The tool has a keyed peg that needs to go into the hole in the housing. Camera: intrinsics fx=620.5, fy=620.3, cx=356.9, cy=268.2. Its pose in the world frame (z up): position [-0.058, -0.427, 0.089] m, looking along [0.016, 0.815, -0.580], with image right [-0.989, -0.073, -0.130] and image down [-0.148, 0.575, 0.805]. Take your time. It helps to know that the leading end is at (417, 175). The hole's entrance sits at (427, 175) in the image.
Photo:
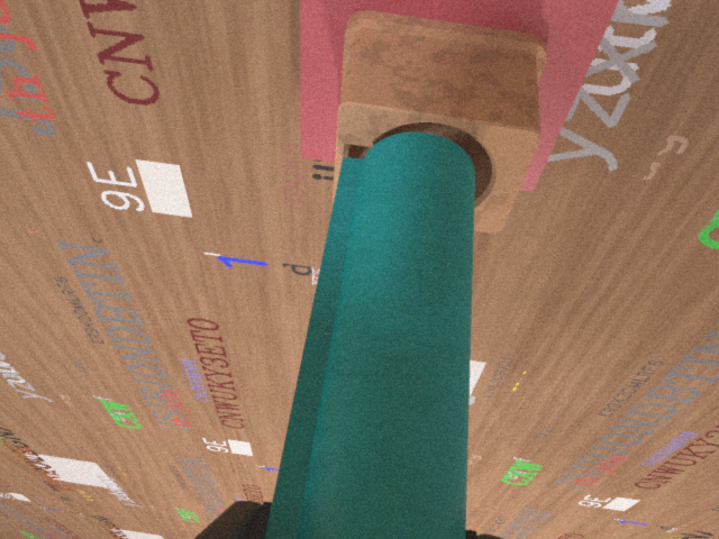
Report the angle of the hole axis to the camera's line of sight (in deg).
45°

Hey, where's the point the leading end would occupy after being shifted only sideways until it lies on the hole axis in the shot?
(426, 183)

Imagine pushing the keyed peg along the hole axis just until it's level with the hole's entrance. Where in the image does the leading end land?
(418, 167)

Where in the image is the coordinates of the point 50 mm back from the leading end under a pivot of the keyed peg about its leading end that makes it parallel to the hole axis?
(391, 428)

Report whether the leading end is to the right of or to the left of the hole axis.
Left

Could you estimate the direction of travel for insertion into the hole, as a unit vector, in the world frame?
[0.00, 0.00, -1.00]

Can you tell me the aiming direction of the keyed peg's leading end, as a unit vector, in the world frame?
[0.00, 0.00, -1.00]

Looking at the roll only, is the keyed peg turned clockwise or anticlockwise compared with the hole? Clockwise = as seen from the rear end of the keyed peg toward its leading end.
Anticlockwise

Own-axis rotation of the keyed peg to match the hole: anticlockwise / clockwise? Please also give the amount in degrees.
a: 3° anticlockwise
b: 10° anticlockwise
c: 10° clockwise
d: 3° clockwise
d

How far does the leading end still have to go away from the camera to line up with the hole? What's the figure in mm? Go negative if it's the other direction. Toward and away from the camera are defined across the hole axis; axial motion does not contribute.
2.0

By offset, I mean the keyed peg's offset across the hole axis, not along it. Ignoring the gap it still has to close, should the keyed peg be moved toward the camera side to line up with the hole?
No

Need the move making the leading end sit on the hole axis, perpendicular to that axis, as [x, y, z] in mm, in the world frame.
[-2.0, 1.8, 0.0]
